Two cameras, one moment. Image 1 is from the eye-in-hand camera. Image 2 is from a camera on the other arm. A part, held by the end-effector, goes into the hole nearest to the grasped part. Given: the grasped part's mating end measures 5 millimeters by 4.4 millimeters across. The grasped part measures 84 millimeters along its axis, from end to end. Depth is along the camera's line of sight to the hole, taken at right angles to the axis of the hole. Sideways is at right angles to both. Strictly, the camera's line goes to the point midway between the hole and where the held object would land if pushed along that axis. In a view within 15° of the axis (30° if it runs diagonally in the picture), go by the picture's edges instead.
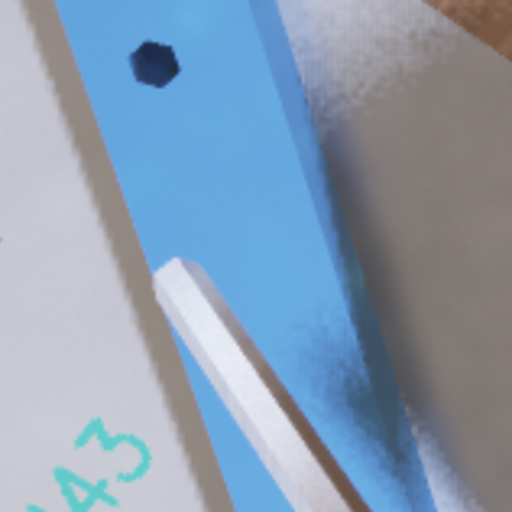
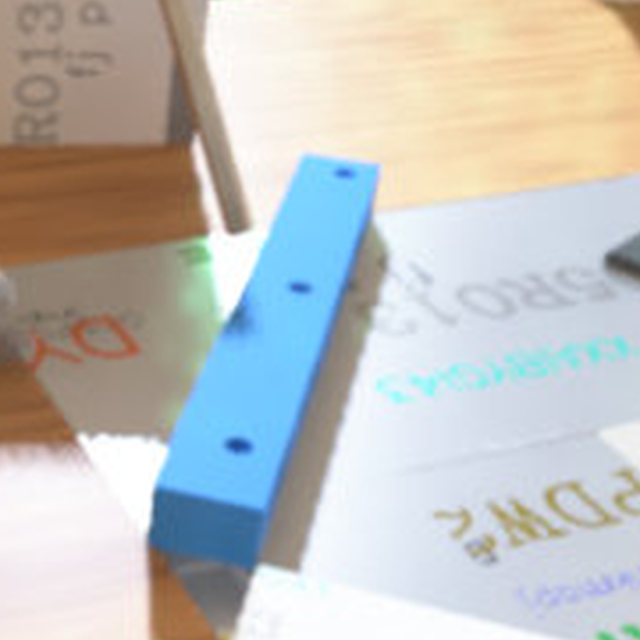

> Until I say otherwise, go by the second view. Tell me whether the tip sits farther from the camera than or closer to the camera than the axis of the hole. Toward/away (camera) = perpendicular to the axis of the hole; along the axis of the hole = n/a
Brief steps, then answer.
The second view: tip at [241, 234], hole at [238, 445]
The first view: tip at [176, 278], hole at [154, 64]
Let g be the gap along the axis, d the offset away from the second view's camera, and s the offset to the right in the second view
s ≈ -4.5 mm
In the second view it looks 35.2 mm out along the axis: 0.83 g + 0.56 d + 0.01 s = 35.2
In the first view it looks 9.0 mm across the axis (right is positive): 0.71 d - 0.71 s = 9.0
Solving: g = 36.9 mm, d = 8.2 mm
So: Farther
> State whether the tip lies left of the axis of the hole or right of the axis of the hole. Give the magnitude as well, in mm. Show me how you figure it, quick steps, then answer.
Tip at [241, 234], hole at [238, 445]
Gap along the axis ≈ 37.0 mm
Pushed straight in, it lands at [217, 417]
Its miss has a component of 25.3 px left
Scale that way ≈ 5.63 px/mm
Offset = 25.3 / 5.63 = 4.5 mm
So: 4.5 mm left
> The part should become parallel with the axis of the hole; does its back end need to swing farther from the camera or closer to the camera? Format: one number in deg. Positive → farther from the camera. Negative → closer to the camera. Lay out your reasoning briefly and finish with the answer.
If it were straight, the part would be seen about 64° from end-on
It's seen about 79° from end-on
Its back end leans 79 - 64 = 15° farther from the camera, so its tip points closer to the camera
So: -15
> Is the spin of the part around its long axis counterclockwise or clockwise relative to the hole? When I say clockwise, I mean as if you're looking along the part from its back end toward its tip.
Clockwise
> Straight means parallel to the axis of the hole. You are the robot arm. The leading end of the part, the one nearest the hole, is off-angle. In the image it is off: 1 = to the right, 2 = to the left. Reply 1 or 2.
1
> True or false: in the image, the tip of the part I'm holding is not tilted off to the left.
True
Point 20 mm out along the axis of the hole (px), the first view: [123, 143]
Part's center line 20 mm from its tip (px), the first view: [250, 388]
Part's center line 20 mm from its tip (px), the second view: [208, 119]
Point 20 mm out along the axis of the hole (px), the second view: [252, 349]
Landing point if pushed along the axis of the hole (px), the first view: [226, 116]
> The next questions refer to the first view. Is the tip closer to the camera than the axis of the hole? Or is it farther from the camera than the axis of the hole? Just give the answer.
Farther
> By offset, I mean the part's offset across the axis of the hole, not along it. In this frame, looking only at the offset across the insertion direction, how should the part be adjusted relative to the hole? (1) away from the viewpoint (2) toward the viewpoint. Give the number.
2
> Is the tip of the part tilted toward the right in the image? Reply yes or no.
no
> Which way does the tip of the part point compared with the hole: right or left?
Left
